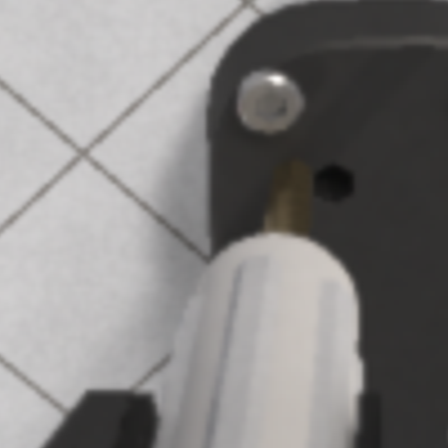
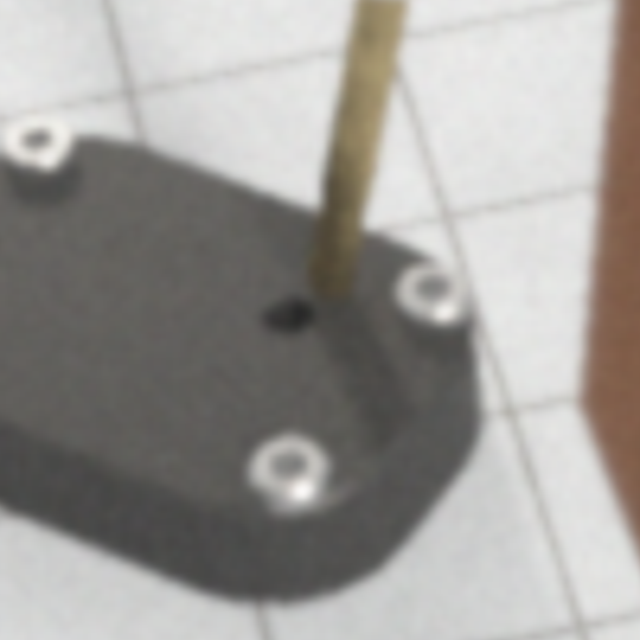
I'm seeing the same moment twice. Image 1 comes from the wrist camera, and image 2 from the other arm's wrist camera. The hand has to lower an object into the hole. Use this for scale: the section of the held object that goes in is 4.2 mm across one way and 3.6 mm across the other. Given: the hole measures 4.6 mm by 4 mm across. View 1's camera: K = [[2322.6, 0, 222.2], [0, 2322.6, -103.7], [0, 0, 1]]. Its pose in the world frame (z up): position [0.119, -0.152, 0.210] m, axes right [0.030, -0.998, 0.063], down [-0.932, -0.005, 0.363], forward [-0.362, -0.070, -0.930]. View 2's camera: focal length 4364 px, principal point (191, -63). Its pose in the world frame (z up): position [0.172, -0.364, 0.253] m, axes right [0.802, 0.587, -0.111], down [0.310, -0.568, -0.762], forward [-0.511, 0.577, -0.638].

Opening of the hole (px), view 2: (288, 314)
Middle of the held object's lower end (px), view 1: (293, 177)
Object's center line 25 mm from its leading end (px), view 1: (281, 265)

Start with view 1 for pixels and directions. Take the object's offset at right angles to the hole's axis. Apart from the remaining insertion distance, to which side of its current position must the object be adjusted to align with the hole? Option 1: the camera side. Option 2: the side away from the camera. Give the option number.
2

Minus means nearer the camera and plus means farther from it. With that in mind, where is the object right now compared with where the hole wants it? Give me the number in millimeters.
-2.0 mm
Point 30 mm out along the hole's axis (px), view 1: (371, 353)
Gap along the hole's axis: 0.5 mm

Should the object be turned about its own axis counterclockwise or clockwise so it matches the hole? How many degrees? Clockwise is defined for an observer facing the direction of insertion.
Can't tell exactly from this view: probably between 24° clockwise and 4° counterclockwise. A closer look or another angle would help.
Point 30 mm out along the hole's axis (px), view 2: (249, 29)
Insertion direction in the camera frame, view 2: [0.11, 0.76, 0.64]
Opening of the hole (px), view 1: (333, 185)
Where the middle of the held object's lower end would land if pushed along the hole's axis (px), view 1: (292, 175)

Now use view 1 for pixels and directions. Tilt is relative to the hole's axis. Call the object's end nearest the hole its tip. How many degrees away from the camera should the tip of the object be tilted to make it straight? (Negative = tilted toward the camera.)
-12°

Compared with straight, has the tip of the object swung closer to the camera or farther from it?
farther
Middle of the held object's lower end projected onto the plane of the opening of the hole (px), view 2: (328, 288)
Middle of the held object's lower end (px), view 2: (328, 283)
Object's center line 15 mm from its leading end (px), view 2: (354, 144)
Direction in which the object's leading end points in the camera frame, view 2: [-0.12, 0.76, 0.63]

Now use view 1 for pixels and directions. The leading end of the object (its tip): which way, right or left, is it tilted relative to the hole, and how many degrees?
Right, 5°

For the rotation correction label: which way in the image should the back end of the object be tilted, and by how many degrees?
Right, 5°

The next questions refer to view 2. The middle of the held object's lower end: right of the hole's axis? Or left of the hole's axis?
Right

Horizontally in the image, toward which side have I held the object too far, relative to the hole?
The right.
